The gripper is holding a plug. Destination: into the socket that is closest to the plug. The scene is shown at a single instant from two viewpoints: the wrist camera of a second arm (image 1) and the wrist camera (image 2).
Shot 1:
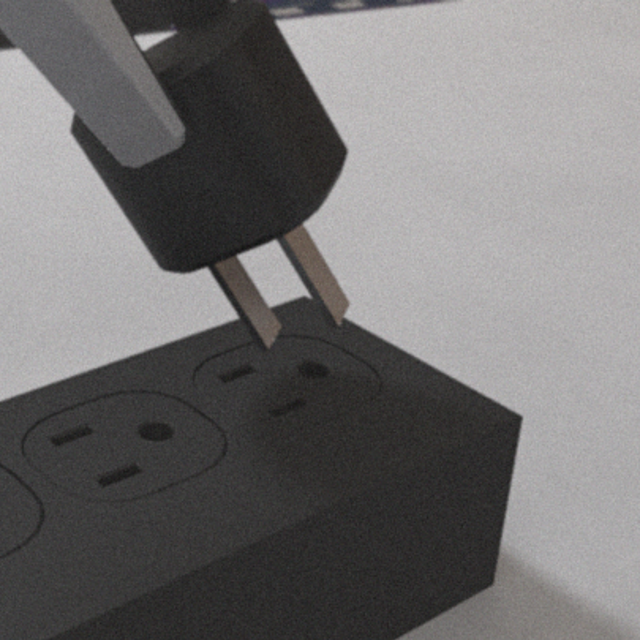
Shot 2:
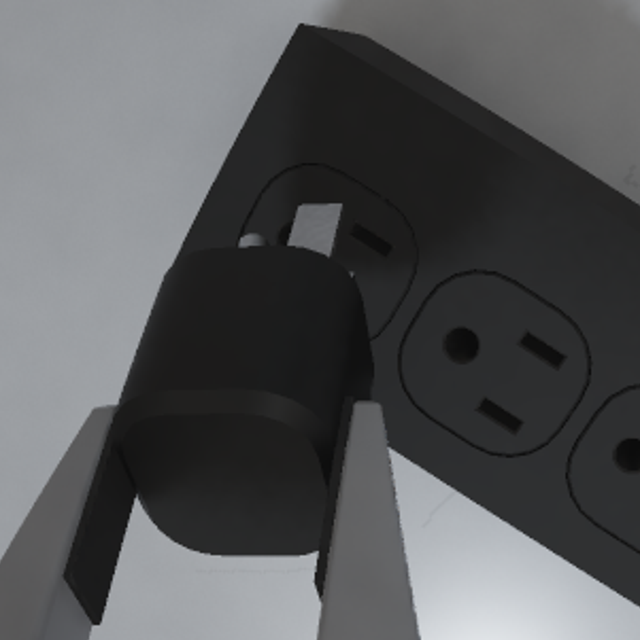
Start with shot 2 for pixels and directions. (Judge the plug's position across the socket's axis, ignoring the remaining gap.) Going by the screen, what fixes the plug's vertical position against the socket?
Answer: Bring it lower
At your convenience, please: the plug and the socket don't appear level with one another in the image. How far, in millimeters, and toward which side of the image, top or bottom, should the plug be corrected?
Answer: Toward the bottom, 3.7 mm
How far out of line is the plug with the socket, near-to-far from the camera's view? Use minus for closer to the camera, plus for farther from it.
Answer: -1.5 mm
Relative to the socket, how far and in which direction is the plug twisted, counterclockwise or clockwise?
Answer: It's twisted 30.3° counterclockwise.
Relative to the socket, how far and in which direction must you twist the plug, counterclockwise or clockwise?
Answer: Twist it 30.3° clockwise.
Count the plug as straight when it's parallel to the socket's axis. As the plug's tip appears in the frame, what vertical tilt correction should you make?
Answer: Tip tilted down
